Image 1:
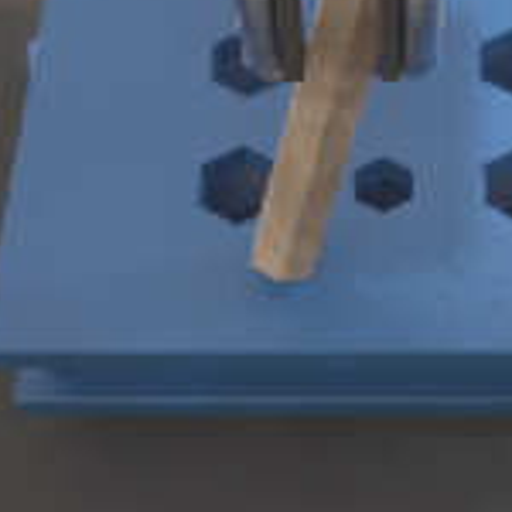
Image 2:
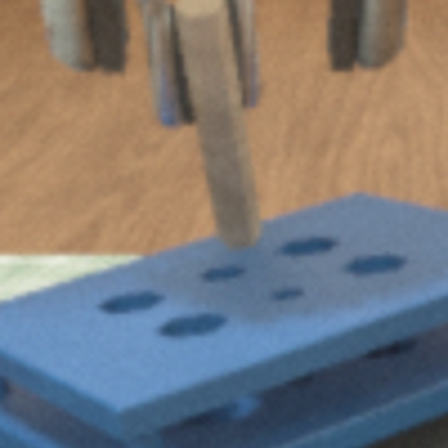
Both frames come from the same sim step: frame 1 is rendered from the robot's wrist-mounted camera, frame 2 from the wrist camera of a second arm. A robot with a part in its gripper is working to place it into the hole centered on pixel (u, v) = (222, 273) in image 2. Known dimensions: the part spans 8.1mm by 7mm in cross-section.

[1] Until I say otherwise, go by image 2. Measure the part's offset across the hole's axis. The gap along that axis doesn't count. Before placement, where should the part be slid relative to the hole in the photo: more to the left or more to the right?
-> It should be slid more to the left.
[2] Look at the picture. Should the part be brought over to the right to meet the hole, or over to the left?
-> left
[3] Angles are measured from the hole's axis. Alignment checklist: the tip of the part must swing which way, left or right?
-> left
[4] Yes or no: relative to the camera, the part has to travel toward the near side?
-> Yes
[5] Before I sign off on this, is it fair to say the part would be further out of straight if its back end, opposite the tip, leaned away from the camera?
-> No
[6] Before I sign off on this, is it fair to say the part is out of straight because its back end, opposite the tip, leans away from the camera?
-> No
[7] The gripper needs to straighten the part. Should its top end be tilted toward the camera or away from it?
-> away
